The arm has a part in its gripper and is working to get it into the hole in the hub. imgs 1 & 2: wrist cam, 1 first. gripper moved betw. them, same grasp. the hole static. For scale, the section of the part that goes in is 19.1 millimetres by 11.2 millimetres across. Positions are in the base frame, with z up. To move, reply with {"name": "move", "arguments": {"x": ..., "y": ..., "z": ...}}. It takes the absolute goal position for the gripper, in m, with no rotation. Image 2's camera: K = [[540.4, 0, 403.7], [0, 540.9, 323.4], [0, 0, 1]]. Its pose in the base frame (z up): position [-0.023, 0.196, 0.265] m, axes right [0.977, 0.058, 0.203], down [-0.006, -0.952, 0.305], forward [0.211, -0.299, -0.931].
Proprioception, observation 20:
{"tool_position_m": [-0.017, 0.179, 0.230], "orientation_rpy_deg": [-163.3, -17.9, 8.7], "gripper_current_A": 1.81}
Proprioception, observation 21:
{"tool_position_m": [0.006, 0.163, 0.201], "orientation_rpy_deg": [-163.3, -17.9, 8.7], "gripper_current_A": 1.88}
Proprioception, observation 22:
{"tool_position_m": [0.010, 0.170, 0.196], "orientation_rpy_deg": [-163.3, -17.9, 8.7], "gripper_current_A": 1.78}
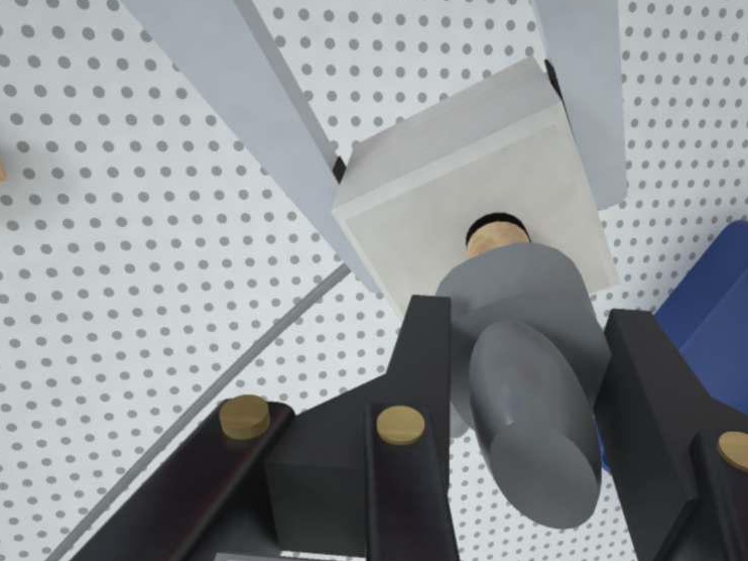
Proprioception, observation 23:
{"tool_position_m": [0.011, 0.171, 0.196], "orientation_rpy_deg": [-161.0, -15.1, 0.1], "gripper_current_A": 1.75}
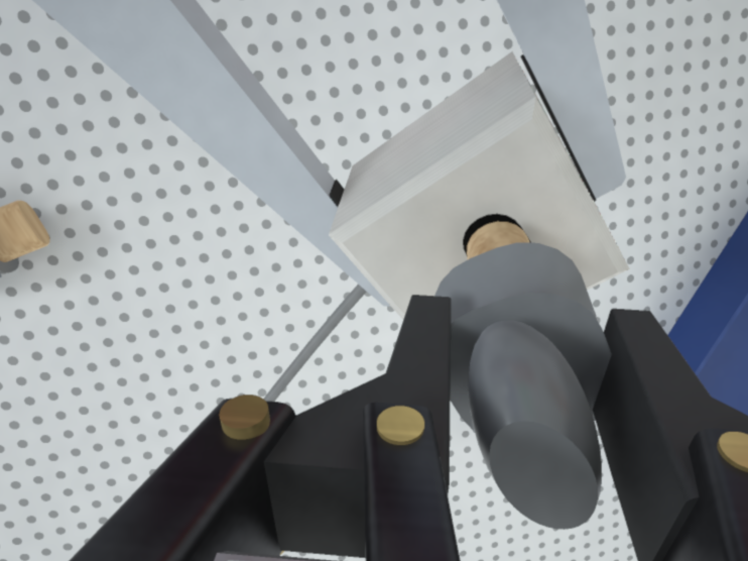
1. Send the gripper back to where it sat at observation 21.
{"name": "move", "arguments": {"x": 0.006, "y": 0.163, "z": 0.201}}
